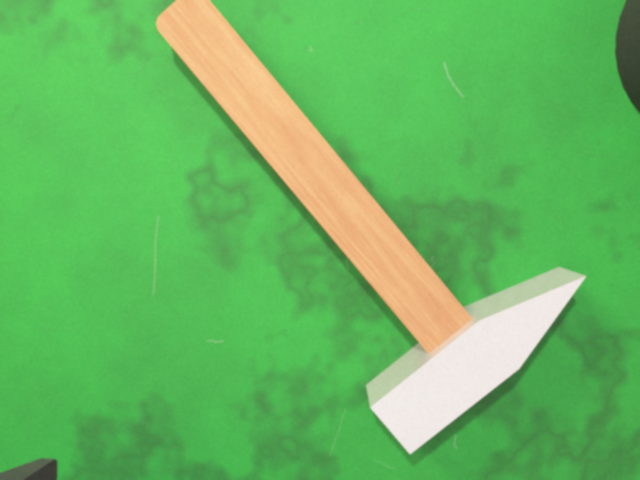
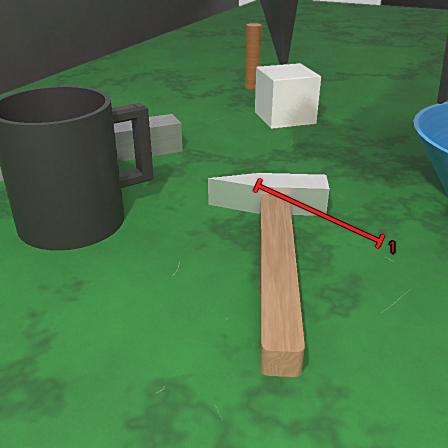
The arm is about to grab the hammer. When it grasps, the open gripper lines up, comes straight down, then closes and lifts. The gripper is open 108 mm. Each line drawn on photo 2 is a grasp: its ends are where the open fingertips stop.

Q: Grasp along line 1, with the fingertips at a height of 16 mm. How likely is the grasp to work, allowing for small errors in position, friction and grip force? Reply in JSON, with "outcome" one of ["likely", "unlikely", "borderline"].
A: {"outcome": "unlikely"}
